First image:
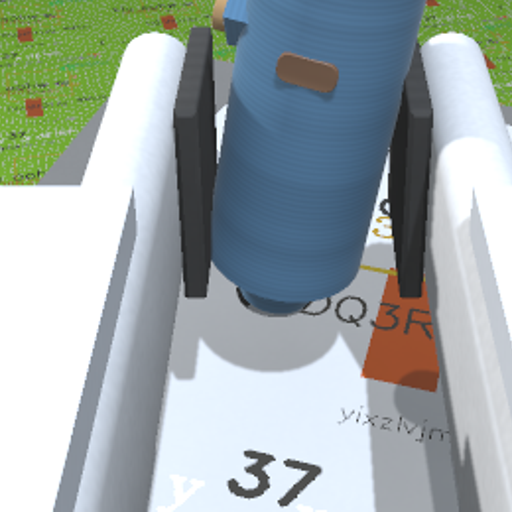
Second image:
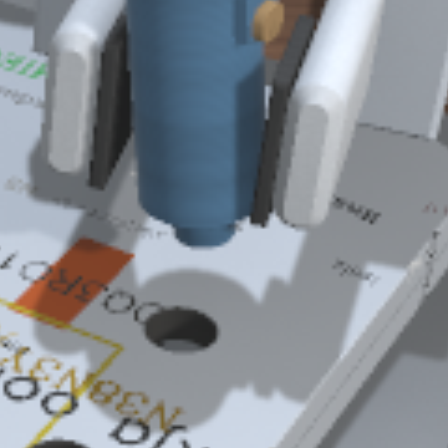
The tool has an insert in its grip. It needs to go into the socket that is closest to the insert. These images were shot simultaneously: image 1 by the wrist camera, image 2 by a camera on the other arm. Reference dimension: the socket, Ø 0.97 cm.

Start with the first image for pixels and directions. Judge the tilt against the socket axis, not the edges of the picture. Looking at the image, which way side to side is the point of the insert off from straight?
Left

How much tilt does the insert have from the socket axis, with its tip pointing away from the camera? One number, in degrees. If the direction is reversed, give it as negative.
1.5

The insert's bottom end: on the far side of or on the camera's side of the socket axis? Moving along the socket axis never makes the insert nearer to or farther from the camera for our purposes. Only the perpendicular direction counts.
Camera's side

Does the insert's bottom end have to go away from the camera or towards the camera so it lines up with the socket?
Away

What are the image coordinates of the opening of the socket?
(276,290)

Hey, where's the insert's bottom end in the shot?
(275,288)

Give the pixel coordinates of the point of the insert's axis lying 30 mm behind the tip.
(320,69)

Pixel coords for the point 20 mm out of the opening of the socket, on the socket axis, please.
(281,160)

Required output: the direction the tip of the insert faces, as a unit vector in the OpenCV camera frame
[-0.17, 0.87, 0.47]

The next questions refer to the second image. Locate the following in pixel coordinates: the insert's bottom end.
(204,232)

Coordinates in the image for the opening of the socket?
(181,329)

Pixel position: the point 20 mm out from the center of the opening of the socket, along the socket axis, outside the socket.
(191,208)

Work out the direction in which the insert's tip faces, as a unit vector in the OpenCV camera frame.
[0.06, 0.86, 0.51]

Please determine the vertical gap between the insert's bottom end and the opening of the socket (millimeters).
9.2 mm

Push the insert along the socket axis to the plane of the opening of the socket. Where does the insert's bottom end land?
(199,286)

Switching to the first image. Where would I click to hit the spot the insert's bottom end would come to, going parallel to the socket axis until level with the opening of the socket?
(273,348)
